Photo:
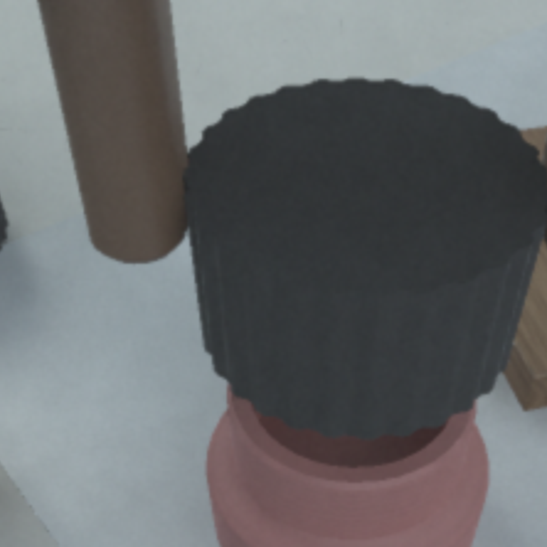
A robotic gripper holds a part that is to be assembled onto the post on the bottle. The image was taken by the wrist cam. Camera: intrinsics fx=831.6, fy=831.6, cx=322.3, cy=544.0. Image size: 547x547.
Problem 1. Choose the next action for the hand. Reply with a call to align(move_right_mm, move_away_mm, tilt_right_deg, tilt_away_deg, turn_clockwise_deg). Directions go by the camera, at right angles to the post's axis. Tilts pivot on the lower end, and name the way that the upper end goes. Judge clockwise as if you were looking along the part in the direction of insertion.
align(-0.1, 0.0, 0, 0, 0)

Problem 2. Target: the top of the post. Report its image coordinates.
[352, 387]

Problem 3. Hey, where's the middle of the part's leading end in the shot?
[357, 322]

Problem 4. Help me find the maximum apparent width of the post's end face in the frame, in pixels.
241 px

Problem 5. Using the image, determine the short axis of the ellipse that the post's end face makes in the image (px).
175 px

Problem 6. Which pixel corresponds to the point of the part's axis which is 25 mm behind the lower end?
[367, 180]

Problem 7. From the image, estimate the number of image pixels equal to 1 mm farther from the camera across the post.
4.1

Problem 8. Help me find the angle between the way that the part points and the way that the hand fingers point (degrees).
5 deg

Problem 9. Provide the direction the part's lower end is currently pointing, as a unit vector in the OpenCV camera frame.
[-0.02, 0.55, 0.83]

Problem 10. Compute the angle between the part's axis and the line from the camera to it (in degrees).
49 deg

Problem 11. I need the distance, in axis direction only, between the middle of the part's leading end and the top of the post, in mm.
14.8 mm

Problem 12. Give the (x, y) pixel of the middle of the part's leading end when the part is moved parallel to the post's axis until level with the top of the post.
[353, 386]

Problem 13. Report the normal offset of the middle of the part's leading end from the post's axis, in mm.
0.1 mm
